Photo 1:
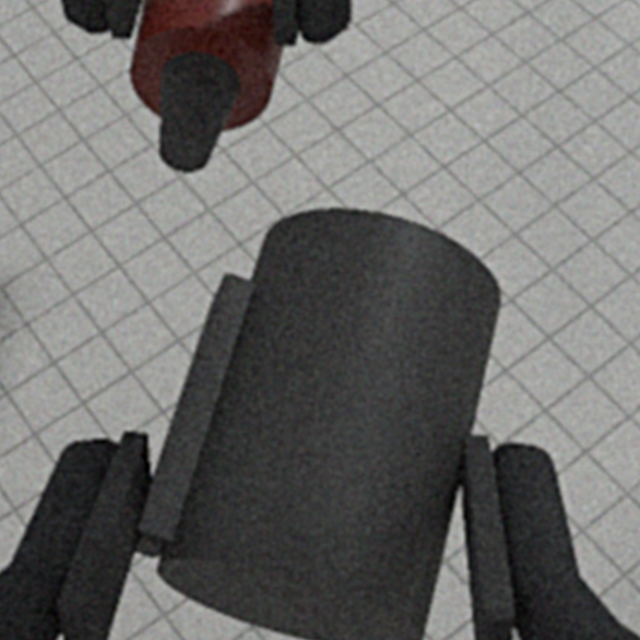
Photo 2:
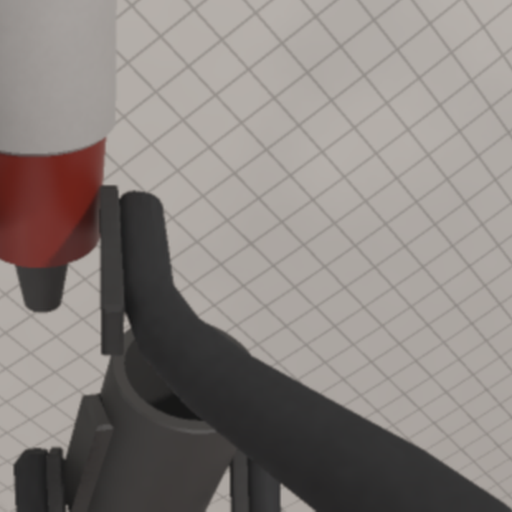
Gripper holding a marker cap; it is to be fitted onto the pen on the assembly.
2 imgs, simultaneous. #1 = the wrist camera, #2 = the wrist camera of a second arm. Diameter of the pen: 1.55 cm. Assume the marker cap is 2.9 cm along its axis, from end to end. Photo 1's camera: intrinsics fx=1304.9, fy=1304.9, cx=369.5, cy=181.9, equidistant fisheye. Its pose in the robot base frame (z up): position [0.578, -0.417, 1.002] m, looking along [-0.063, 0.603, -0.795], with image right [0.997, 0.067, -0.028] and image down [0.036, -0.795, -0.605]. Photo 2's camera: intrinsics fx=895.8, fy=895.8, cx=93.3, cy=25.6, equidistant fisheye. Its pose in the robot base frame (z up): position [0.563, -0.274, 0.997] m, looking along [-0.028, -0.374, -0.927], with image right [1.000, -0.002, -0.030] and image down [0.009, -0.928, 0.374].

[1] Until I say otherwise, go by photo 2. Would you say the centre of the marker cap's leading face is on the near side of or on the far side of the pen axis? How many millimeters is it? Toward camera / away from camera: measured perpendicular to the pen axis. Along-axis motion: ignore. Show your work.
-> Photo 2: leading end at (187, 370), pen at (42, 302)
Photo 1: leading end at (381, 273), pen at (184, 155)
Let g be the gap along the axis, d the offset away from photo 2's camera, and s the offset to the right in photo 2
s ≈ 18.6 mm
In photo 2 it looks 10.0 mm out along the axis: 0.82 g - 0.57 d + 0.06 s = 10.0
In photo 1 it looks 6.0 mm out along the axis: 0.75 g + 0.64 d - 0.18 s = 6.0
Solving: g = 11.6 mm, d = 1.1 mm
Answer: 1.1 mm to the far side
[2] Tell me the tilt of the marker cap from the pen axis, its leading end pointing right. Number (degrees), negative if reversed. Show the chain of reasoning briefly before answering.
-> Leading end at (187, 370)
20 mm back along its center line: (154, 457)
If it were straight, that would be at (179, 474)
The difference has a component of 24.5 px left
At about 6.93 px/mm, that's 24.5 / 6.93 = 3.5 mm
Its back end leans asin(3.5 / 20) = 10° that way, so its leading end points right
Answer: 10
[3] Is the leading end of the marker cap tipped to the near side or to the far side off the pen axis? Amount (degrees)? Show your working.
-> Leading end at (187, 370)
20 mm back along its center line: (154, 457)
If it were straight, that would be at (179, 474)
The difference has a component of 14.9 px to the far side
At about 4.76 px/mm, that's 14.9 / 4.76 = 3.1 mm
Its back end leans asin(3.1 / 20) = 9° that way, so its leading end points to the near side
Answer: 9 degrees to the near side
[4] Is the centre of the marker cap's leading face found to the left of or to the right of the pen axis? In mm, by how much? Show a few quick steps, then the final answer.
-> Leading end at (187, 370), pen at (42, 302)
Gap along the axis ≈ 11.6 mm
Pushed straight on, it lands at (192, 299)
Its miss has a component of 150.3 px right
Scale that way ≈ 8.1 px/mm
Offset = 150.3 / 8.1 = 18.6 mm
Answer: 18.6 mm right
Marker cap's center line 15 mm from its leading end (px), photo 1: (336, 437)
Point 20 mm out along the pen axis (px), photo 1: (144, 337)
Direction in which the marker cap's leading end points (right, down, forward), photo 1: [0.24, -0.82, 0.52]
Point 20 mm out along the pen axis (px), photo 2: (47, 420)
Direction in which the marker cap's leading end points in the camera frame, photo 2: [0.17, -0.88, -0.44]
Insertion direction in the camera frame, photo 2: [0.00, -0.95, -0.30]
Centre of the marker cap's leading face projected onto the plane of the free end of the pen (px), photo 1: (389, 170)
